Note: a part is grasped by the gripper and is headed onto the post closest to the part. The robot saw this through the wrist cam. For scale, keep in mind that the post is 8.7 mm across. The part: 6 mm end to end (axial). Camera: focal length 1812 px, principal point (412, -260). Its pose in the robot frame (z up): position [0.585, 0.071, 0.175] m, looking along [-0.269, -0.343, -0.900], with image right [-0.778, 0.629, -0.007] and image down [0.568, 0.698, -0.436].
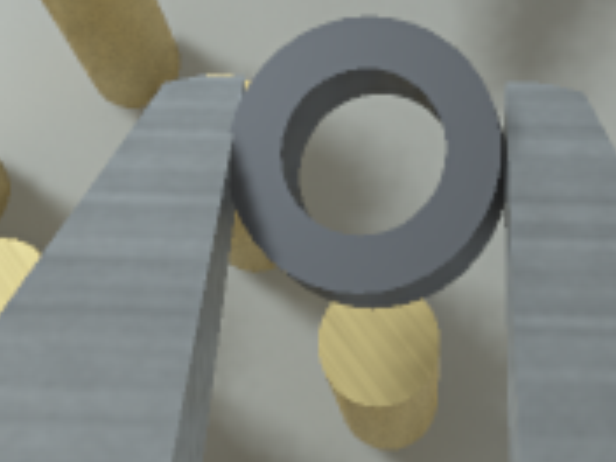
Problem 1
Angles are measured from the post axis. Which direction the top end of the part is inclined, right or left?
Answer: It is inclined to the left.
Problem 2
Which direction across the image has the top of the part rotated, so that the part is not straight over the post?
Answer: Left
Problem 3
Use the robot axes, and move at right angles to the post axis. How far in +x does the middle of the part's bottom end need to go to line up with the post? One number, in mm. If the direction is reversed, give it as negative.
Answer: 4
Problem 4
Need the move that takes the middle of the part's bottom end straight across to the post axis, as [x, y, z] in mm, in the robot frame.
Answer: [4.5, 4.8, 0.0]
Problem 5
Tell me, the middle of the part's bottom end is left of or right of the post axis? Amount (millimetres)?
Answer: 0 mm
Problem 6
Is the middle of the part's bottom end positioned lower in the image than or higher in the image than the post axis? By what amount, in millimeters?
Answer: Higher, 7 mm
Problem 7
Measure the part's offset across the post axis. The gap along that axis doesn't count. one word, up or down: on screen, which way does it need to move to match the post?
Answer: down
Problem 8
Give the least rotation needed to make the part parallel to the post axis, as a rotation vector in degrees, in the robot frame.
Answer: [-4, -5, 0]
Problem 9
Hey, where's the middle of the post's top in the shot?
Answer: (378, 342)
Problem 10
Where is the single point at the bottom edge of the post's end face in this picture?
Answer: (378, 406)
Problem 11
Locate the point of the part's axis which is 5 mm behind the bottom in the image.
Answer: (365, 153)
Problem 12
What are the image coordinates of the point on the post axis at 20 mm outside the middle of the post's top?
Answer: (371, 297)
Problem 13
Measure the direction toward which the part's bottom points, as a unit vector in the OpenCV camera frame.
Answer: [0.13, 0.43, 0.89]
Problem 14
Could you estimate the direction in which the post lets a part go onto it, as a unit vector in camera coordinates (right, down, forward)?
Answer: [0.01, 0.44, 0.90]
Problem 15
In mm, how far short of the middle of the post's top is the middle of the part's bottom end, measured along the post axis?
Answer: Hard to tell when looking along the axis: probably 21 to 35 mm. A side view would settle it.
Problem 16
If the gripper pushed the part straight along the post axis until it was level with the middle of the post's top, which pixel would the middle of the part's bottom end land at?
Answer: (386, 248)
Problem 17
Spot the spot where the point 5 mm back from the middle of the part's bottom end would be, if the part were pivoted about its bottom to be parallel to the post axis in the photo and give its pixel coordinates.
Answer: (375, 153)
